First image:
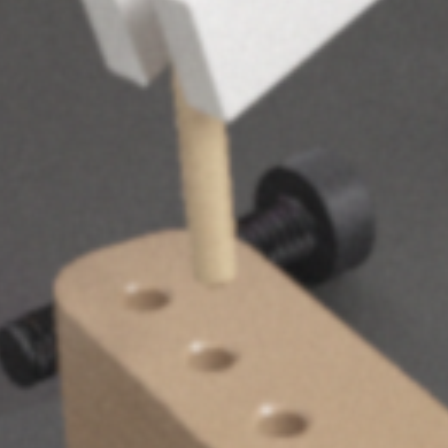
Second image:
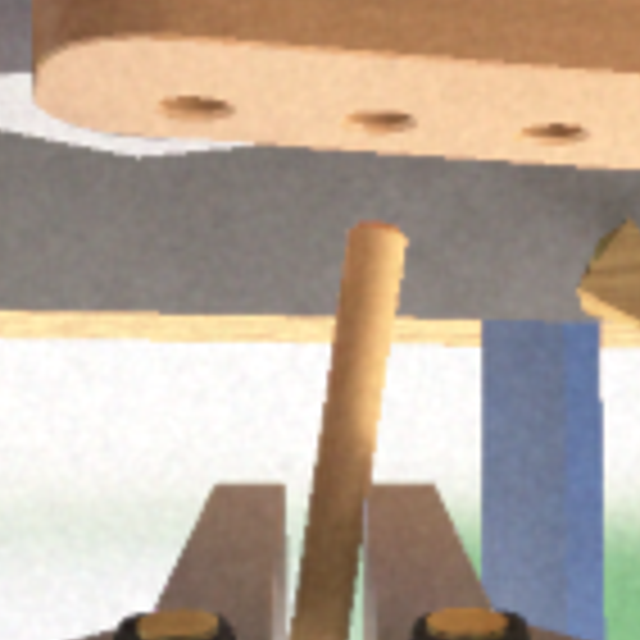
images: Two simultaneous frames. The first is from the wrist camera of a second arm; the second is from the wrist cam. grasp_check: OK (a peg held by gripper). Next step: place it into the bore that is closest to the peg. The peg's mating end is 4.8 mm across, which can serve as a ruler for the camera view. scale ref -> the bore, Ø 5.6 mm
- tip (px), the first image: [215, 281]
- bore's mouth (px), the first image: [211, 356]
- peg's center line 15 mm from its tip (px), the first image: [202, 145]
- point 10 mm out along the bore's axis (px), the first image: [208, 275]
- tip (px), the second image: [378, 227]
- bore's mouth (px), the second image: [378, 122]
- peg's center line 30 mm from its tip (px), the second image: [325, 592]
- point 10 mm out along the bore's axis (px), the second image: [378, 243]
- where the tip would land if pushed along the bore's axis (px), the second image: [377, 119]
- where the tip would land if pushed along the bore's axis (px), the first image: [217, 352]
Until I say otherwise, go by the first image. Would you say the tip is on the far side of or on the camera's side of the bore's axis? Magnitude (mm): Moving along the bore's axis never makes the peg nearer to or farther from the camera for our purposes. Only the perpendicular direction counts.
far side, 1 mm
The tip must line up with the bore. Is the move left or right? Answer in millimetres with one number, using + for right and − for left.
-1
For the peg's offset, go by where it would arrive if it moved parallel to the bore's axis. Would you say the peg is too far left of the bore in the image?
No
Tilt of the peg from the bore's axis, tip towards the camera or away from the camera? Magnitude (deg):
towards, 8°
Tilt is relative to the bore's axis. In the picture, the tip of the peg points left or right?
right
